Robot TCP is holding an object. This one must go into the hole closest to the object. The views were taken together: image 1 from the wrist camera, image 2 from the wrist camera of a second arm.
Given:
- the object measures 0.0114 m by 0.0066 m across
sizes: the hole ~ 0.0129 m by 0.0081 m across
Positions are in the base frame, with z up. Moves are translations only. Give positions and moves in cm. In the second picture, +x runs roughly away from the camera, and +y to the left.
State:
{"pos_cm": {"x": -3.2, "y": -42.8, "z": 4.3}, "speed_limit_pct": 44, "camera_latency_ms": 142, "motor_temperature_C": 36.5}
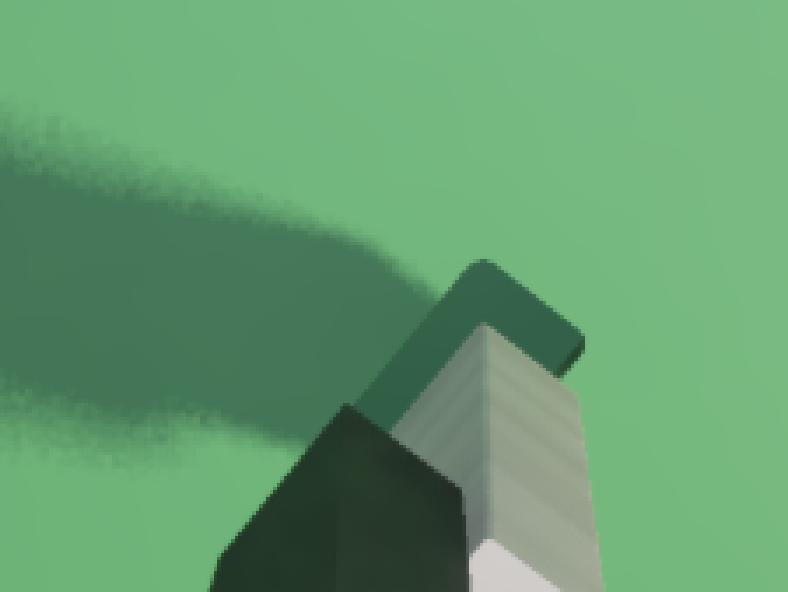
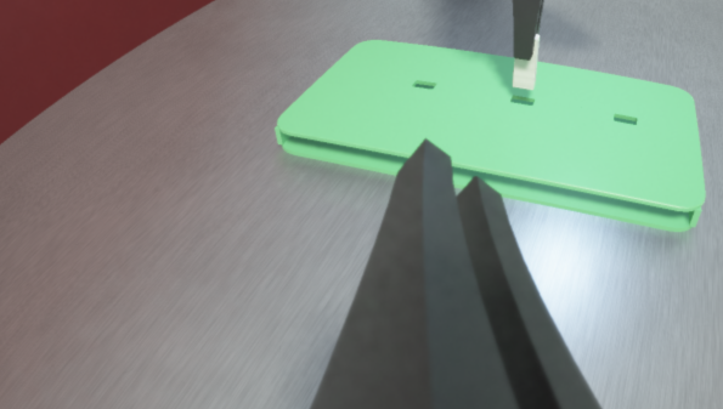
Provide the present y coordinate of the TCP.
-42.8
